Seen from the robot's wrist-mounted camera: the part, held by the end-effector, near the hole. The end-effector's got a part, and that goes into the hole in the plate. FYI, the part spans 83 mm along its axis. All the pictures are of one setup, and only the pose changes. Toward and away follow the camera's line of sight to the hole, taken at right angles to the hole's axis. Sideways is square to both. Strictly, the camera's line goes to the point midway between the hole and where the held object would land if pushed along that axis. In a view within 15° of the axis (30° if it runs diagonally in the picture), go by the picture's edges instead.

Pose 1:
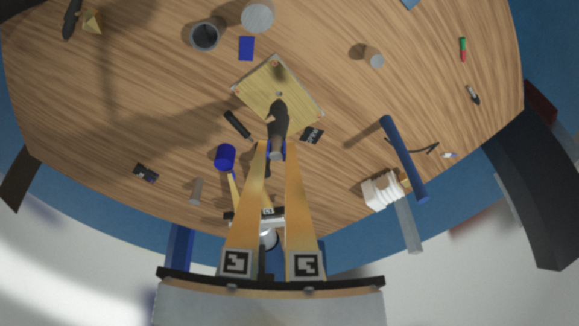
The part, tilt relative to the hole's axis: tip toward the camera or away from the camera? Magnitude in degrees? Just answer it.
4° away
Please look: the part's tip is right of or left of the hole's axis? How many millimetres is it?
0.2 mm right
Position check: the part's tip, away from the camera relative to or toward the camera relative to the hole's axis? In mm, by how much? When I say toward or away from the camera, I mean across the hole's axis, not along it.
5.6 mm toward
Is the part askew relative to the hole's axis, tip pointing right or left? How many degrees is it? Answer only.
2° right
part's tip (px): [279, 101]
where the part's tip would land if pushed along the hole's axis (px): [279, 89]
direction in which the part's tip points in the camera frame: [-0.01, -0.72, 0.70]

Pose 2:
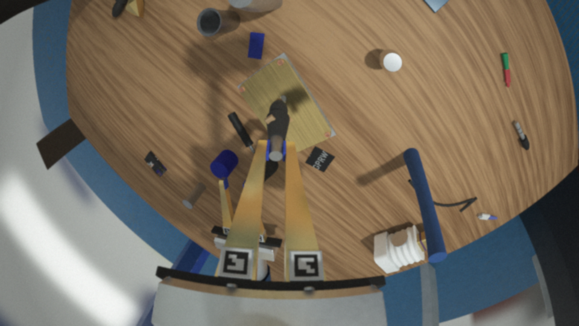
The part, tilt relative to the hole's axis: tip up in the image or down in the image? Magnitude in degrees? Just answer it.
9° up
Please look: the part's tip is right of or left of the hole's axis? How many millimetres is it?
4.3 mm left
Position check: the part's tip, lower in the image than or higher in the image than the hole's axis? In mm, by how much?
2.3 mm lower
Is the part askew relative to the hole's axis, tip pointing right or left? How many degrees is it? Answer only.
16° left
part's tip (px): [279, 101]
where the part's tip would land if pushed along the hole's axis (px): [279, 100]
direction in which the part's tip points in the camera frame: [-0.01, -0.72, 0.70]

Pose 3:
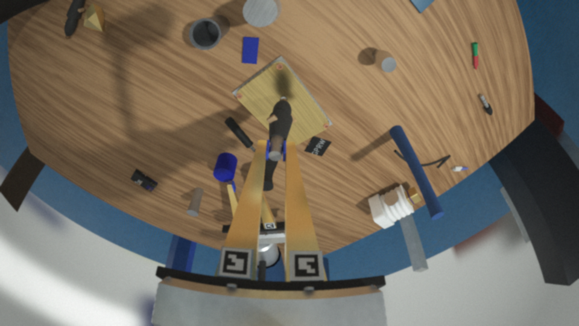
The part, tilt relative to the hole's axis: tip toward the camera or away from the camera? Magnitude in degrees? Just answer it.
0°
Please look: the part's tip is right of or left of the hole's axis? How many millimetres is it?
0.1 mm right
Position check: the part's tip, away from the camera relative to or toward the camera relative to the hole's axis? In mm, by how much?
2.3 mm toward
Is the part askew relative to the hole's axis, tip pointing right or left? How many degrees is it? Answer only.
4° right
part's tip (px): [283, 101]
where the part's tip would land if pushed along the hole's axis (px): [283, 98]
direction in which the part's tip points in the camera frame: [0.06, -0.71, 0.70]

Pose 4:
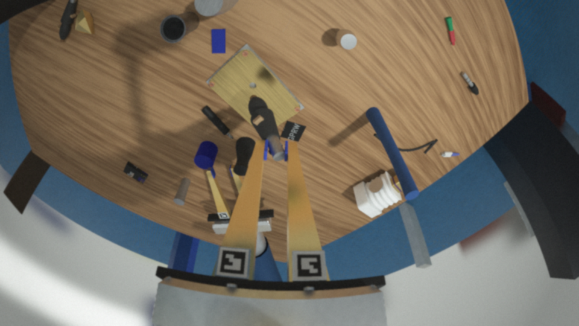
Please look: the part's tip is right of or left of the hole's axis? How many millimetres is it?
4.5 mm right
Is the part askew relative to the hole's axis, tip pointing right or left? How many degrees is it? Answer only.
21° left
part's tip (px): [253, 98]
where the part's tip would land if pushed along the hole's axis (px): [256, 86]
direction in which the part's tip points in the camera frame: [-0.35, -0.74, 0.57]

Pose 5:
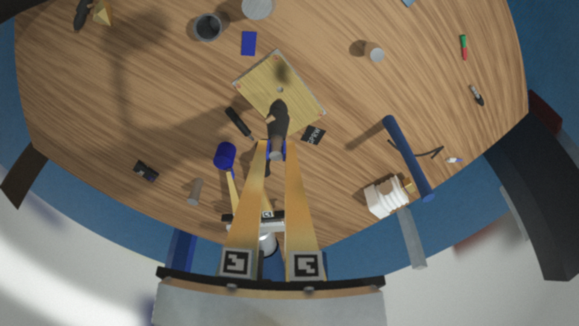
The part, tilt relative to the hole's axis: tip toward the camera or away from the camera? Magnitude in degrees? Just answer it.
0°
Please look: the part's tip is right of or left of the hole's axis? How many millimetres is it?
0.0 mm
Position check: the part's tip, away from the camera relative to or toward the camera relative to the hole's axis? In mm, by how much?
0.0 mm
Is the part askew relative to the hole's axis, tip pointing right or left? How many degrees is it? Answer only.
0°
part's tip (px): [279, 101]
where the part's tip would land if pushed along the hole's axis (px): [279, 89]
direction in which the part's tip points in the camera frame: [-0.01, -0.72, 0.70]

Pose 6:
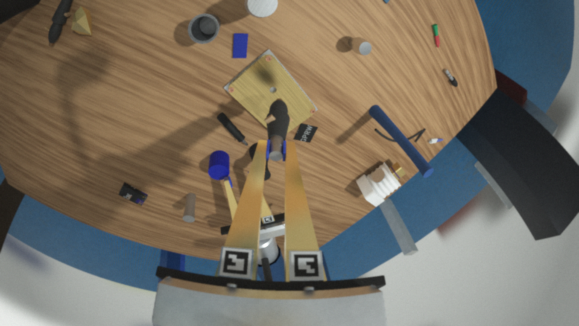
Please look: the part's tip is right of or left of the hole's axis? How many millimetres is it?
2.2 mm right
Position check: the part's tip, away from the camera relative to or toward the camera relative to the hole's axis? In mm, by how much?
0.9 mm away
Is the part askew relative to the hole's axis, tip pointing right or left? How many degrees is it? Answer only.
11° right
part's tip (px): [279, 101]
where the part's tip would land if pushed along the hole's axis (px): [275, 90]
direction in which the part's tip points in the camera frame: [-0.01, -0.72, 0.70]

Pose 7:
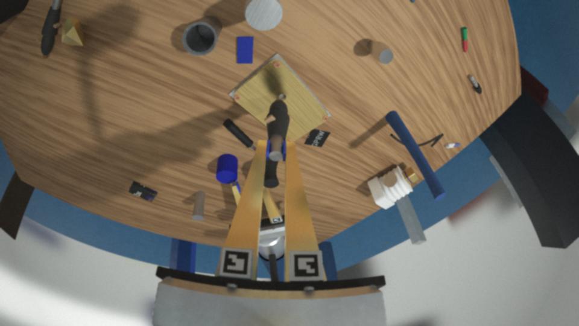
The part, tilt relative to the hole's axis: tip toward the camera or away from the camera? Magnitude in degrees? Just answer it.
5° away
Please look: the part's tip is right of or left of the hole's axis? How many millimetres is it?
4.2 mm left
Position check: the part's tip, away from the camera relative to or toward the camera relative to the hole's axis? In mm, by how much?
0.3 mm away
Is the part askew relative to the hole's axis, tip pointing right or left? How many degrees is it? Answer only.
6° right
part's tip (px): [279, 101]
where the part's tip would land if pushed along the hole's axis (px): [278, 98]
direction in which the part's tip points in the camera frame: [-0.01, -0.72, 0.70]
